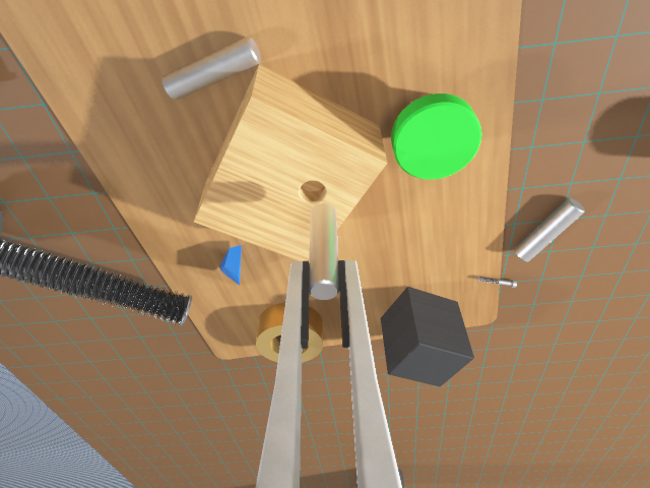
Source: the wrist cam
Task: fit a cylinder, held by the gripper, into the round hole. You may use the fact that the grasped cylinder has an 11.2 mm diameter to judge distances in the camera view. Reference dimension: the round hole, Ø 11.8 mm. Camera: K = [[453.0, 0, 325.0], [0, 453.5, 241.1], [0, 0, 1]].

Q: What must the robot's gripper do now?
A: Swing the cylinder's back end 3° toward the viewer, pivoting on its leading end. Move the cylinder 4.7 mm to the left. Then push it straight in.
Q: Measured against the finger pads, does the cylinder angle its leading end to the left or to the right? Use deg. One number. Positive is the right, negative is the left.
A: 1
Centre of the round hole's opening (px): (312, 192)
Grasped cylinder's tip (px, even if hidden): (323, 212)
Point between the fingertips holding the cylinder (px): (323, 264)
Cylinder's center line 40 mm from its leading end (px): (323, 285)
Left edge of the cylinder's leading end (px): (312, 212)
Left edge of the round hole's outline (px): (299, 192)
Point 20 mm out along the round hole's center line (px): (312, 220)
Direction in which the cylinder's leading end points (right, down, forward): [-0.01, -0.71, 0.70]
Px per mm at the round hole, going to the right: 2.2
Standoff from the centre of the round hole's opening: 14.7 mm
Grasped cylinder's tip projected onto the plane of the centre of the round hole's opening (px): (323, 191)
